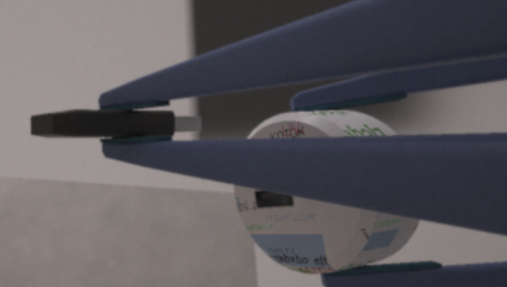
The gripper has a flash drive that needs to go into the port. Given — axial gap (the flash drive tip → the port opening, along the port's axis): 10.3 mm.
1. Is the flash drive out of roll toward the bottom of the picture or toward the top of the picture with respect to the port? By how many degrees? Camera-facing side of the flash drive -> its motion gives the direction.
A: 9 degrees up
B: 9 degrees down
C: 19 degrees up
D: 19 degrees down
B
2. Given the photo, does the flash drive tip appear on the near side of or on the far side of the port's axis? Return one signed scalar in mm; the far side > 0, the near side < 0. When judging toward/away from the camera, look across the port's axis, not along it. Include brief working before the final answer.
Tip at (188, 124), port at (273, 198)
Gap along the axis ≈ 10.3 mm
Pushed straight in, it lands at (214, 123)
Its miss has a component of 50.5 px to the far side
Scale that way ≈ 2.61 px/mm
Offset = 50.5 / 2.61 = 19.3 mm
So: 19.3
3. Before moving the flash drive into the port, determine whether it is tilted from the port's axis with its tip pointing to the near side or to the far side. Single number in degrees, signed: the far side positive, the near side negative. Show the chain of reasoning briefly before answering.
If it were straight, the flash drive would be seen about 50° from end-on
It's seen about 50° from end-on
Its rear end leans 50 - 50 = 0°
So: 0
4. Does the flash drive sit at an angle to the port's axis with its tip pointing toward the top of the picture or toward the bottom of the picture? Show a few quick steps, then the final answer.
Tip at (188, 124)
30 mm back along its center line: (103, 124)
If it were straight, that would be at (103, 128)
The difference has a component of 4.3 px toward the top of the picture
At about 3.51 px/mm, that's 4.3 / 3.51 = 1.2 mm
Its rear end leans asin(1.2 / 30) = 2° that way, so its tip points toward the bottom of the picture
So: down
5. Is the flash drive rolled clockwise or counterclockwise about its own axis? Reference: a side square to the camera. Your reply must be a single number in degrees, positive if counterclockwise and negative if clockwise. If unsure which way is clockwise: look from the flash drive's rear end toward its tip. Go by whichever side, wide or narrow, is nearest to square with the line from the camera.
2
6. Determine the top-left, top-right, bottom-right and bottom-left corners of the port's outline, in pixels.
(254, 191), (290, 187), (294, 205), (257, 207)
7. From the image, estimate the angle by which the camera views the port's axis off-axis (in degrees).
43 degrees
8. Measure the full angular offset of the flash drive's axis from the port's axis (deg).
2 degrees
